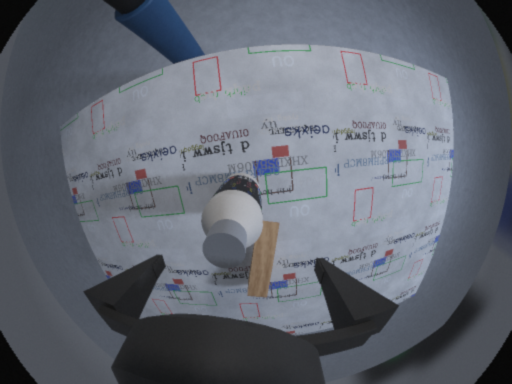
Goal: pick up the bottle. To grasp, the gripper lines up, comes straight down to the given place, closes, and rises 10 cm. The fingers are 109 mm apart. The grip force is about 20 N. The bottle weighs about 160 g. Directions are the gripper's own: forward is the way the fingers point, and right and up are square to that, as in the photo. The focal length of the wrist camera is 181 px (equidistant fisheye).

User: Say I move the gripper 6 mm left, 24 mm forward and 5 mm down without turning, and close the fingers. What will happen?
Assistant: It slips out as the fingers close.
